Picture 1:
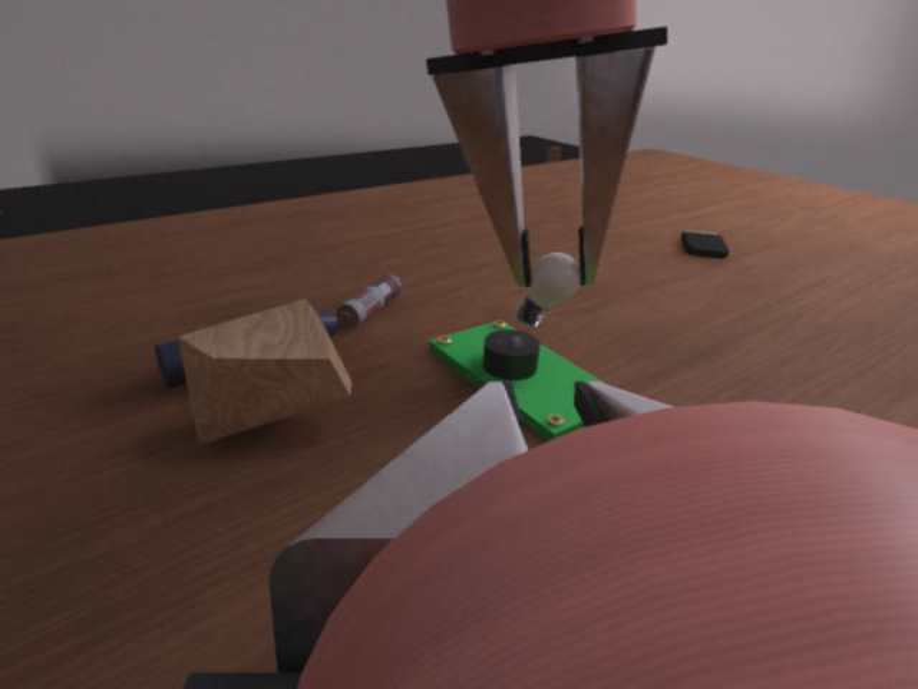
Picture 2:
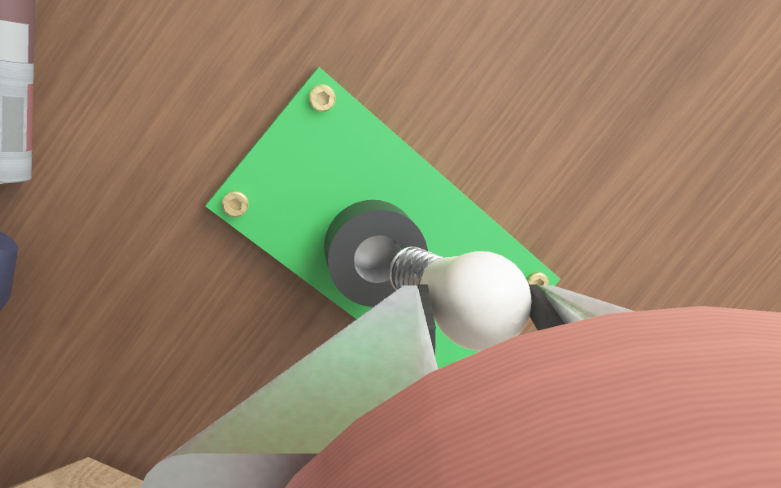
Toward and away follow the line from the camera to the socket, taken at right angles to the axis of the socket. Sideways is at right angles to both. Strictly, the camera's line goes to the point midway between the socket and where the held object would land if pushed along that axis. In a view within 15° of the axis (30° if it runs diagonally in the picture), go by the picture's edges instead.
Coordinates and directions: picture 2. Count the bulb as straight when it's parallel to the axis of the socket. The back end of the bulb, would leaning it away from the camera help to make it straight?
No
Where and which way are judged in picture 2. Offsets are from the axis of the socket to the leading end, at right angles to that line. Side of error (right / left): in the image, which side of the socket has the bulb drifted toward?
Right
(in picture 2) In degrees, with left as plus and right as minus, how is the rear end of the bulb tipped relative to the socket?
-23°
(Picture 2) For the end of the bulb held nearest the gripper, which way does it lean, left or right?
right
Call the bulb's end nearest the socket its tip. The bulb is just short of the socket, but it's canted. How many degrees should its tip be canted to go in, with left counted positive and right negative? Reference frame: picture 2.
-23°
